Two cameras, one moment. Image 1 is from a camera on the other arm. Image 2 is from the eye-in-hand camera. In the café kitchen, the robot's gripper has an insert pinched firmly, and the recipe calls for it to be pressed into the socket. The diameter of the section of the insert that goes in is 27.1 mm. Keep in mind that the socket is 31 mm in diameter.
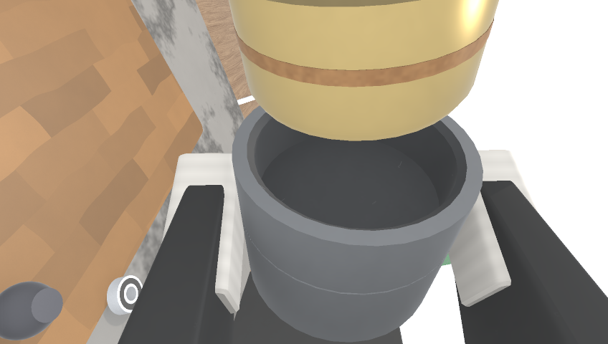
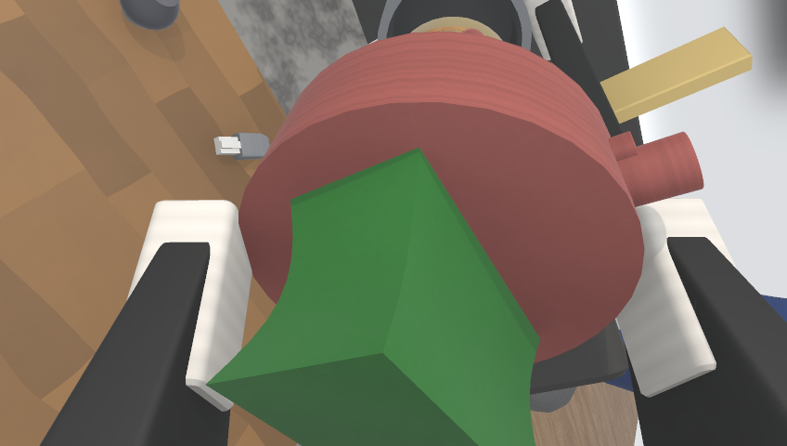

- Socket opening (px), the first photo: (354, 143)
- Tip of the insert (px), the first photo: (356, 73)
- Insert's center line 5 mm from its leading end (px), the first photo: (357, 35)
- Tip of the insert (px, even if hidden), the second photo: (451, 76)
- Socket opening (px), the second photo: (452, 48)
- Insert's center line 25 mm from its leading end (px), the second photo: (444, 138)
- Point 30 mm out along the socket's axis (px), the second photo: (457, 101)
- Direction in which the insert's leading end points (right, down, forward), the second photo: [0.14, -0.70, 0.70]
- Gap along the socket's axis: 12.5 mm
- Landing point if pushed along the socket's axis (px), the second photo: (450, 56)
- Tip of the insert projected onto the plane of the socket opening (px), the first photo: (346, 149)

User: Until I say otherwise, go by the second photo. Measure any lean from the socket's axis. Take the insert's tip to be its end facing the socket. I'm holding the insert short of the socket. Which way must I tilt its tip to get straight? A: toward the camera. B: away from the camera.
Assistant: B

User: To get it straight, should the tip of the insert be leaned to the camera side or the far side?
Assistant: Lean it 4° to the far side.

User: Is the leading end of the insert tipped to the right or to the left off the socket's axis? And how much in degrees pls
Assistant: 5 degrees right

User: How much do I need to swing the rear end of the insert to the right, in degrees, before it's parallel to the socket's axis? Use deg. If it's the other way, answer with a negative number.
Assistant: 5

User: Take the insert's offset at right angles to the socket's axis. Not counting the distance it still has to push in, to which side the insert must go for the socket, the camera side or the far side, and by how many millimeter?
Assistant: To the camera side, 1.9 mm.

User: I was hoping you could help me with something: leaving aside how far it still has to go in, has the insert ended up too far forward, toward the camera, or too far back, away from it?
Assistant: back

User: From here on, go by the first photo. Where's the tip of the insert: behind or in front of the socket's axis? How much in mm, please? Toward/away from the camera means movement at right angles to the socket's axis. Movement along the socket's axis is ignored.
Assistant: 1.7 mm in front

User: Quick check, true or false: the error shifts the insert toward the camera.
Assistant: True
